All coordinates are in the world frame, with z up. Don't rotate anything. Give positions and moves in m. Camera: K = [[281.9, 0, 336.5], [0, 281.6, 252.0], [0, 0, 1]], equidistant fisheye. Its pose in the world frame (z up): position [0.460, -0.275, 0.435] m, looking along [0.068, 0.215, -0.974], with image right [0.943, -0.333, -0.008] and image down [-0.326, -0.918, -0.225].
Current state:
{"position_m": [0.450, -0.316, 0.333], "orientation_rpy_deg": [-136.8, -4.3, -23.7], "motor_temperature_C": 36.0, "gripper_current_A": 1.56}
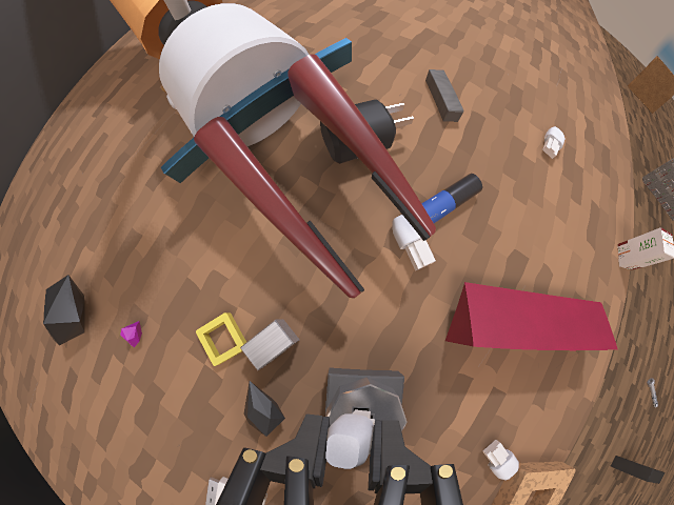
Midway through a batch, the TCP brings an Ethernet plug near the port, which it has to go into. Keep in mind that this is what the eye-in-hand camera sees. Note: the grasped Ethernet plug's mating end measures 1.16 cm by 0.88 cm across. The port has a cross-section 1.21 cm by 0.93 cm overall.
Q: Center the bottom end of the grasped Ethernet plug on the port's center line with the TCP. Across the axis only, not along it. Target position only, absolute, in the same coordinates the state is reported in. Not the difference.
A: [0.449, -0.318, 0.333]
